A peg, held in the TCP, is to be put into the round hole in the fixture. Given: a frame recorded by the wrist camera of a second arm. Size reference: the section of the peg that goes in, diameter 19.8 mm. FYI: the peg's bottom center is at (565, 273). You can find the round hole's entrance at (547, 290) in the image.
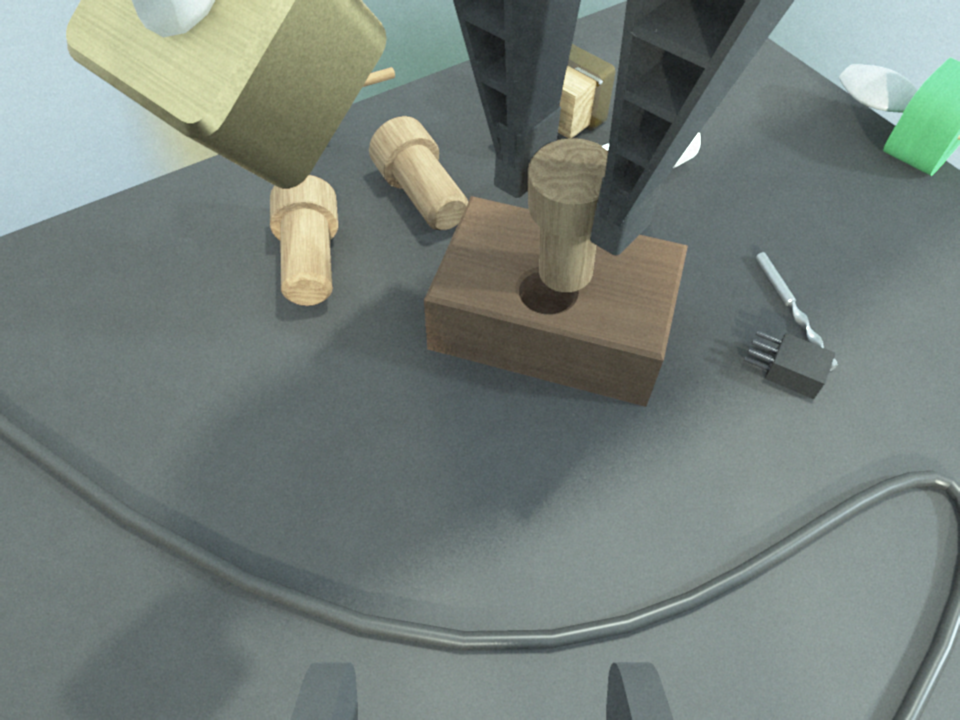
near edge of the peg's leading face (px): (563, 290)
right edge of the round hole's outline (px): (574, 293)
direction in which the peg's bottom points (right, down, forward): [0.05, 0.52, 0.85]
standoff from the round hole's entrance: 2 mm
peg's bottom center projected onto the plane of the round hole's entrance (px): (565, 277)
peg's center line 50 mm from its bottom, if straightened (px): (582, 169)
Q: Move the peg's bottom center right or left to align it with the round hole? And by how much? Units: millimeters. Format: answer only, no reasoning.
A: left, 6 mm
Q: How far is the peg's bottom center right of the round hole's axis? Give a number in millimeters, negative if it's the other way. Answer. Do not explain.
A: 6
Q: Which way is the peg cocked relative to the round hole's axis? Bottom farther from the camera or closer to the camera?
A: farther
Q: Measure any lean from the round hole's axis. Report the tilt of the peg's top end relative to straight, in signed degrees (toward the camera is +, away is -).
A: +4°
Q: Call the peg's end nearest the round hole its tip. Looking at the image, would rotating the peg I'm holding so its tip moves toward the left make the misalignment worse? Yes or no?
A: No
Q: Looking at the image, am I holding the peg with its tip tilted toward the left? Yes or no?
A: No
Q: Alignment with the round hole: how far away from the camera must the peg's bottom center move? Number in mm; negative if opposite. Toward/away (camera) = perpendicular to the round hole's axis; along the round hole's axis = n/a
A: -7
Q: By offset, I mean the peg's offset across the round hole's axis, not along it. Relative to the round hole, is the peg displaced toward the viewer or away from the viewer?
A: Away from the viewer
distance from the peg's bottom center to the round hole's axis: 9 mm
